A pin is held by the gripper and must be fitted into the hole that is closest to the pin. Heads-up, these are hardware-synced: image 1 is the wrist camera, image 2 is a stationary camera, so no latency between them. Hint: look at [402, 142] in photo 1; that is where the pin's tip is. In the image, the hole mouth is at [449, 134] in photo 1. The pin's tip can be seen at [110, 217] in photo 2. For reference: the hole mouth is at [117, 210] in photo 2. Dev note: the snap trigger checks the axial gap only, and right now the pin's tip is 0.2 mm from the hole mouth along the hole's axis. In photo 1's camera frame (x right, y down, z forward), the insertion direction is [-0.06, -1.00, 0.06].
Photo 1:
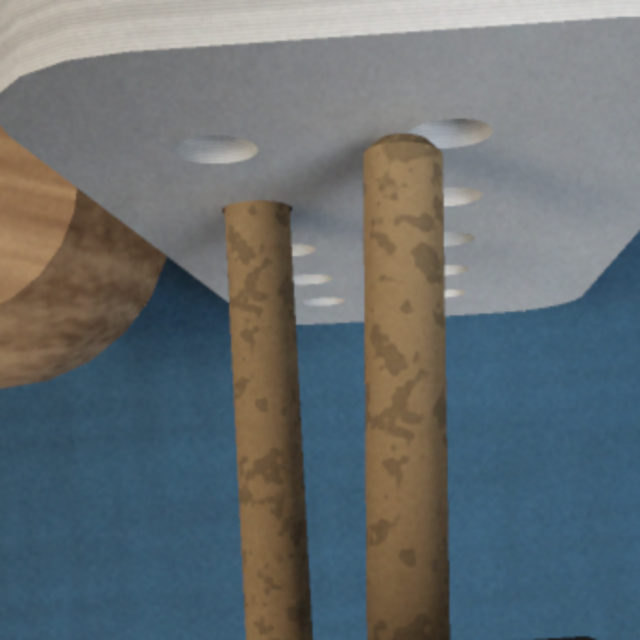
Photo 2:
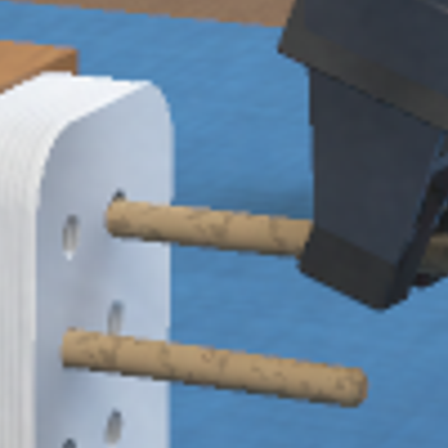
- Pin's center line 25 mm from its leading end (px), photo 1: [407, 572]
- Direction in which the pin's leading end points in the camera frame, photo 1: [-0.01, -1.00, 0.09]
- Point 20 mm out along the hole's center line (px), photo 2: [269, 229]
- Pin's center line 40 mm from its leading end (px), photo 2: [413, 252]
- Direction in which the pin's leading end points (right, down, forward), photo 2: [-0.88, -0.06, 0.48]
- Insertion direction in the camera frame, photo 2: [-0.90, -0.08, 0.43]
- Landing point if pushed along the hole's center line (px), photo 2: [108, 217]
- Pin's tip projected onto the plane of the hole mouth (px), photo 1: [402, 138]
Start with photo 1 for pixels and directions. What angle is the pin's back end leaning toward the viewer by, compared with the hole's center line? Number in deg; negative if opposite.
2
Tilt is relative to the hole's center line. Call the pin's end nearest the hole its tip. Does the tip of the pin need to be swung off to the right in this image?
No.
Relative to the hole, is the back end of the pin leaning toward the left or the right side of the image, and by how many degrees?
Toward the left side, 3 degrees
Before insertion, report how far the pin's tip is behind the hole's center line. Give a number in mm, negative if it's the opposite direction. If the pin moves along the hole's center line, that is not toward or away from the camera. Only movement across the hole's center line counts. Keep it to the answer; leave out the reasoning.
0.2
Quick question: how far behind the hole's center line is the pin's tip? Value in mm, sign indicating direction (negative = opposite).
0.2
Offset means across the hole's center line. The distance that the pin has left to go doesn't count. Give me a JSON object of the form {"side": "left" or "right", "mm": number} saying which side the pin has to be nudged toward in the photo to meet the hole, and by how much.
{"side": "right", "mm": 2.8}
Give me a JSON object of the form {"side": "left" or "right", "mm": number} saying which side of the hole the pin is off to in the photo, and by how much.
{"side": "left", "mm": 2.8}
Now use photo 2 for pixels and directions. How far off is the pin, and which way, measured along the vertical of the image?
1.0 mm toward the bottom
